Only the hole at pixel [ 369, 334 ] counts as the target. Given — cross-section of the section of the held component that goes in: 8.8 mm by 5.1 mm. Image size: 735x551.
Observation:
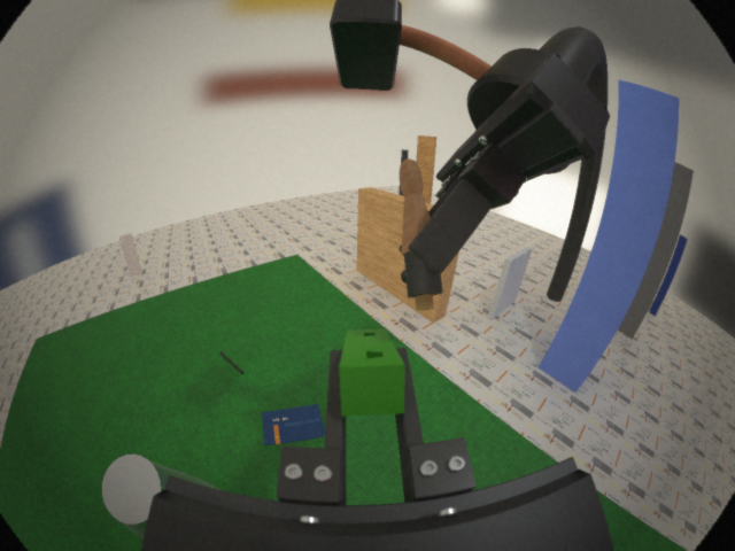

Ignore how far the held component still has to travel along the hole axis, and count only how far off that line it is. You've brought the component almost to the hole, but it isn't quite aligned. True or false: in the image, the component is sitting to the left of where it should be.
False
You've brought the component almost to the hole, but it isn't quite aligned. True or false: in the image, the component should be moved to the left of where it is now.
True
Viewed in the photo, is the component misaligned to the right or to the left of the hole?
Right
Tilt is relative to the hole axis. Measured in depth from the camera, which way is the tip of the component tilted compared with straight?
Toward the camera
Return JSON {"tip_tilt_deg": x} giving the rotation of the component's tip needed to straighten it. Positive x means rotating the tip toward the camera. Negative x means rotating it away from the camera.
{"tip_tilt_deg": -9}
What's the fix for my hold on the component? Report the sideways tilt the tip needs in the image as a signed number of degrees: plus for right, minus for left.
-3°
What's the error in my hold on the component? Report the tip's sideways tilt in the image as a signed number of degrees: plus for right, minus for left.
3°
